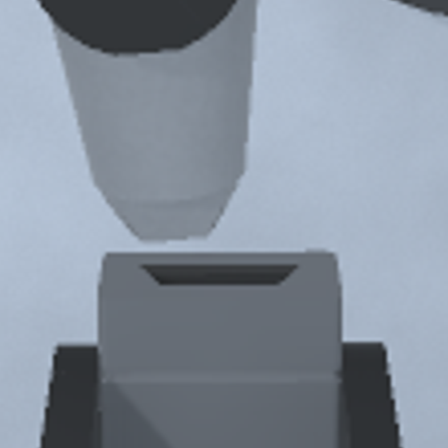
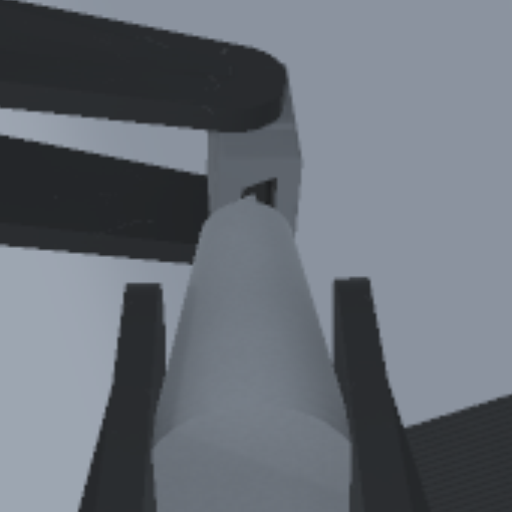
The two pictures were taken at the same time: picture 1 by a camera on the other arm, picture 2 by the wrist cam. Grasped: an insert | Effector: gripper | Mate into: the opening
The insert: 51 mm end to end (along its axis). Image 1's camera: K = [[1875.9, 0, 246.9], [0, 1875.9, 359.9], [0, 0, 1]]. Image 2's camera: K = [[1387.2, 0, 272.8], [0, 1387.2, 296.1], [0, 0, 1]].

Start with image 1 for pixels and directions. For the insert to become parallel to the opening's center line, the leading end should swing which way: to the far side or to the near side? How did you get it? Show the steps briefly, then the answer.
Leading end at [174, 236]
10 mm back along its center line: [164, 124]
If it were straight, that would be at [173, 122]
The difference has a component of 2.1 px to the near side
At about 3.54 px/mm, that's 2.1 / 3.54 = 0.6 mm
Its tail end leans asin(0.6 / 10) = 3° that way, so its leading end points to the far side
=> Near side

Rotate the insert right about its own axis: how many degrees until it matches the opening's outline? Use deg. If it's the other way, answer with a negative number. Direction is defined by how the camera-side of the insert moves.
-4

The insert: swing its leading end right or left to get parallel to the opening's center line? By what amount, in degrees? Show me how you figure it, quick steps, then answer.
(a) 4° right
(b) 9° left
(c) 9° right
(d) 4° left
Leading end at [174, 236]
10 mm back along its center line: [164, 124]
If it were straight, that would be at [173, 122]
The difference has a component of 8.3 px left
At about 12.15 px/mm, that's 8.3 / 12.15 = 0.7 mm
Its tail end leans asin(0.7 / 10) = 4° that way, so its leading end points right
=> d

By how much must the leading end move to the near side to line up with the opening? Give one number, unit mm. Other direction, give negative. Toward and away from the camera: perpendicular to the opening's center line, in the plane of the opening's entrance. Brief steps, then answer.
Image 1: leading end at [174, 236], opening at [220, 274]
Image 2: leading end at [245, 215], opening at [257, 217]
Let g be the gap along the axis, d the offset away from image 1's camera, and s the offset to the right in image 1
s ≈ -3.8 mm
In image 1 it looks 3.3 mm out along the axis: 0.93 g + 0.36 d = 3.3
In image 2 it looks -1.5 mm across the axis (right is positive): 0.99 d - 0.14 s = -1.5
Solving: g = 4.3 mm, d = -2.1 mm
=> -2.1

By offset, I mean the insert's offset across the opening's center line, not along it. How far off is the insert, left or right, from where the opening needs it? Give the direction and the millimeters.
3.8 mm left

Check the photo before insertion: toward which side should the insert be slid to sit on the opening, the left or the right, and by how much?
The right, 3.8 mm
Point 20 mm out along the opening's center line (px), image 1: [218, 48]
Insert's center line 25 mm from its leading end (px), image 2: [248, 335]
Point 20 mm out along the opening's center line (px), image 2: [269, 315]
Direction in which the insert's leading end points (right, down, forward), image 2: [-0.03, -0.62, 0.78]
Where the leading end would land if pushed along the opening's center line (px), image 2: [243, 196]
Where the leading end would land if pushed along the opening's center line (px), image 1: [175, 283]
